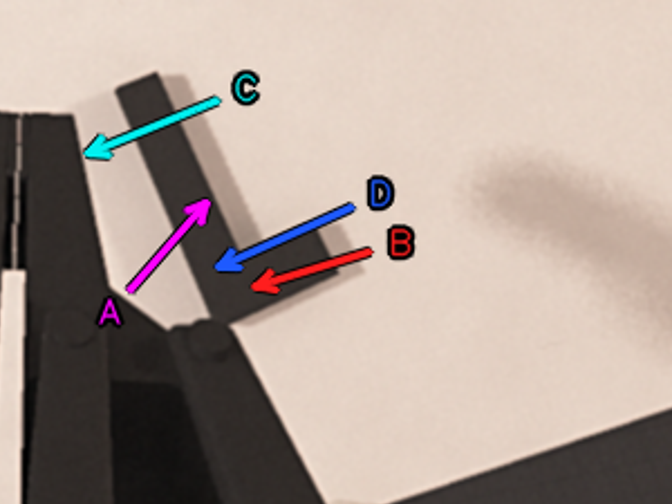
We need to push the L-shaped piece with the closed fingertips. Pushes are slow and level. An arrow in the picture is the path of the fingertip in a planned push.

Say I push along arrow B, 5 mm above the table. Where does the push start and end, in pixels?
From [369, 252] to [256, 286]

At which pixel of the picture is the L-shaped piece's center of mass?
[208, 209]

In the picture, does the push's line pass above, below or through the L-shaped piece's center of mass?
Below it

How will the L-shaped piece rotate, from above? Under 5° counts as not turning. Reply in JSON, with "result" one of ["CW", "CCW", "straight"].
{"result": "CW"}
